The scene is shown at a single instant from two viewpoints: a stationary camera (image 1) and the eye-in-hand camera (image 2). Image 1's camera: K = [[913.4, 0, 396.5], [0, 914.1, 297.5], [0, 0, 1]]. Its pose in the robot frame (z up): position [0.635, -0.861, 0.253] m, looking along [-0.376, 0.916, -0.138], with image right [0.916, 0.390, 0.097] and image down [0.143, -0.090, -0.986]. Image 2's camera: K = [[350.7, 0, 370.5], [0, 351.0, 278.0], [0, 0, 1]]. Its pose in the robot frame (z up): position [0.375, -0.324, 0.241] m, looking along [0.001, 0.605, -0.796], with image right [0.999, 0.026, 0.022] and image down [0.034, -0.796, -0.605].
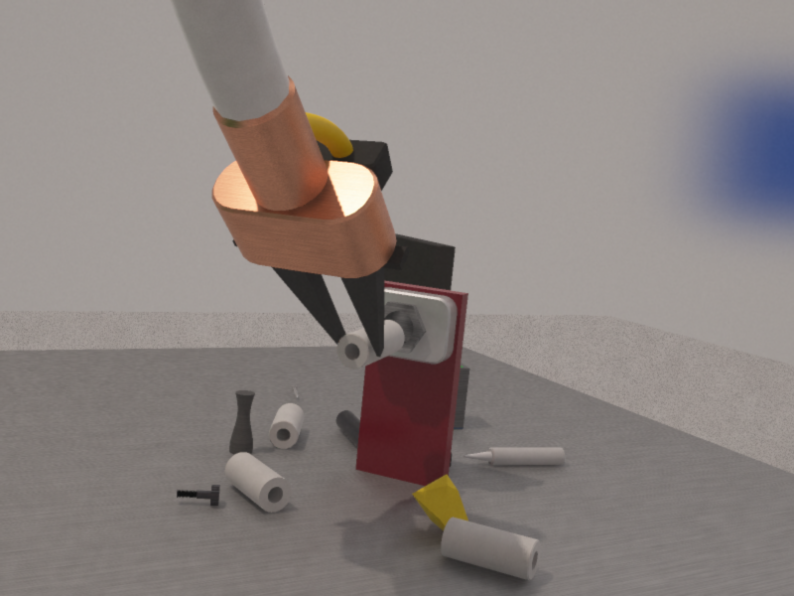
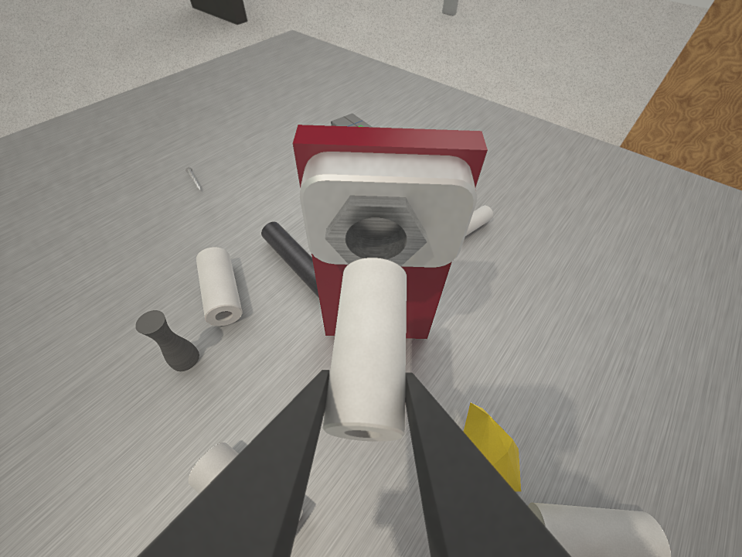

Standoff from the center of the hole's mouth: 15 mm
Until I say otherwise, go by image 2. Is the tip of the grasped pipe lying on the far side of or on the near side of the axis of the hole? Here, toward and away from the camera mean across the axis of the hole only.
Far side
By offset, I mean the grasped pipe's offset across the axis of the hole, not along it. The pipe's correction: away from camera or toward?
Toward the camera.
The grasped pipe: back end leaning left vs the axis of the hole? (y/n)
Yes
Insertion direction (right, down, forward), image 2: [0.03, -0.80, 0.61]
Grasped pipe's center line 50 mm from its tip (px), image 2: (365, 406)
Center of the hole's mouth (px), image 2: (376, 240)
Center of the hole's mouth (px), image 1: (397, 327)
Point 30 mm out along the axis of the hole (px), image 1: (381, 332)
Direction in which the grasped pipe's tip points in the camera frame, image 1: [0.43, -0.14, 0.89]
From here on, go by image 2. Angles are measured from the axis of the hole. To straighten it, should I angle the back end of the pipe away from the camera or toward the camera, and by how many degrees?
Toward the camera, 3 degrees
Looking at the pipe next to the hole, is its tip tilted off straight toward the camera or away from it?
Its tip is tilted off toward the camera.
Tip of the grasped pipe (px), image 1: (389, 336)
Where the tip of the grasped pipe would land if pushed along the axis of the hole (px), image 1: (397, 333)
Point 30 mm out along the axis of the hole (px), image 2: (374, 301)
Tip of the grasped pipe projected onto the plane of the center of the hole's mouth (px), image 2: (375, 248)
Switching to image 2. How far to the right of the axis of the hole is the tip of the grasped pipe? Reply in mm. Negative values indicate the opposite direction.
0
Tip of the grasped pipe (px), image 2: (374, 277)
